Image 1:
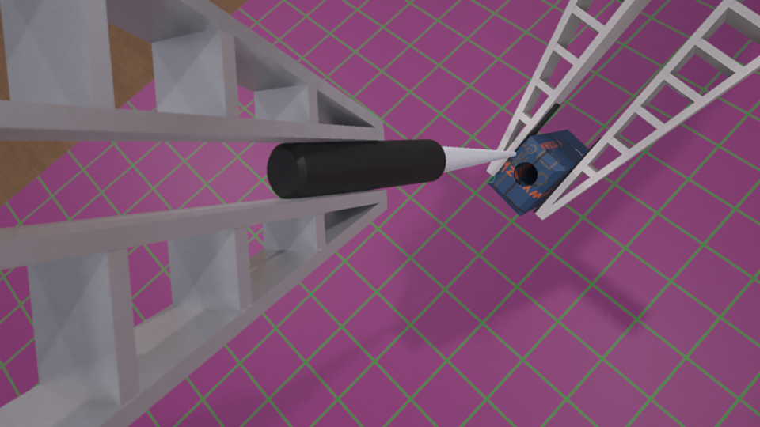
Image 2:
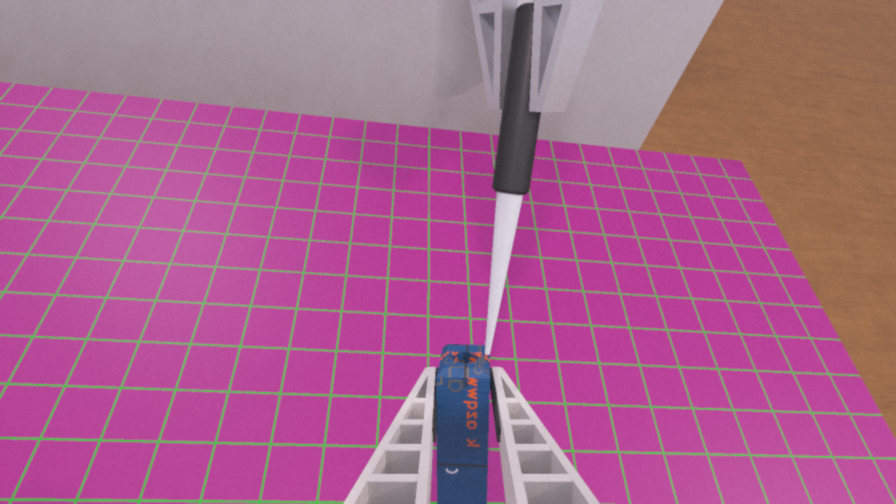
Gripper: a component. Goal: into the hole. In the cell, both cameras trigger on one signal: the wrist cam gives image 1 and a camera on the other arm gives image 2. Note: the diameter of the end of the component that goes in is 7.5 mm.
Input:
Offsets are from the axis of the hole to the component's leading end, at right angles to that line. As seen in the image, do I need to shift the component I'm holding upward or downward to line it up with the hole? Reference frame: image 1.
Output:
downward
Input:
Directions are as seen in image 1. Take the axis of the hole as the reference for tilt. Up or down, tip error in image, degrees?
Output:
Down 4°
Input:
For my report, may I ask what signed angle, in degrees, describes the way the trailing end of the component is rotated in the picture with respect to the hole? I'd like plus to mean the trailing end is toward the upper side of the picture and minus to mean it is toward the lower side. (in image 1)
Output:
+4°
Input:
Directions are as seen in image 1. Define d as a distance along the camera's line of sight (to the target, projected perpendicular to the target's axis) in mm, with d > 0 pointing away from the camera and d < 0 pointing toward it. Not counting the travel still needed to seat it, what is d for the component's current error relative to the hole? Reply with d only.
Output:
0.6
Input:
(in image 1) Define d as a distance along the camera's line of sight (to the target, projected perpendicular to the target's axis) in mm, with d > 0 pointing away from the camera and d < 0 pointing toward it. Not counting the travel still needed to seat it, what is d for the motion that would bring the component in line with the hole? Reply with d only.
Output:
-0.6
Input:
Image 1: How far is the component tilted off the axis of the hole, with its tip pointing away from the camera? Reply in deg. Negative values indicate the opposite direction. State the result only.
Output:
-5
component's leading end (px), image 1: (514, 153)
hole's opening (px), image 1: (525, 174)
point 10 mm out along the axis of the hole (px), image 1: (515, 178)
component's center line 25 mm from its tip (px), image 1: (476, 156)
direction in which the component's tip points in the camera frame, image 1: [0.62, -0.12, 0.78]
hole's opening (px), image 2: (465, 357)
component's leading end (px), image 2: (487, 353)
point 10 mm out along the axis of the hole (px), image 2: (465, 327)
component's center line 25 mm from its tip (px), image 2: (498, 275)
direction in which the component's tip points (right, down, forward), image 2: [-0.12, 0.97, 0.19]
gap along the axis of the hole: 3.0 mm
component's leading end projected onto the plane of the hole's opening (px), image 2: (487, 362)
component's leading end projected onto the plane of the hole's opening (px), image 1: (517, 153)
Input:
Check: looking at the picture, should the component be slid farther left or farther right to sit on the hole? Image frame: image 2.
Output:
Farther left
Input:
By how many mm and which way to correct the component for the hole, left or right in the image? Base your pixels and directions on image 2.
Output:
6.8 mm left
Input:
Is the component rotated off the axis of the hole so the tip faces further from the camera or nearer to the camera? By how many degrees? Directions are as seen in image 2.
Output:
2° nearer
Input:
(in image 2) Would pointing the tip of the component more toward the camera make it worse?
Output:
Yes
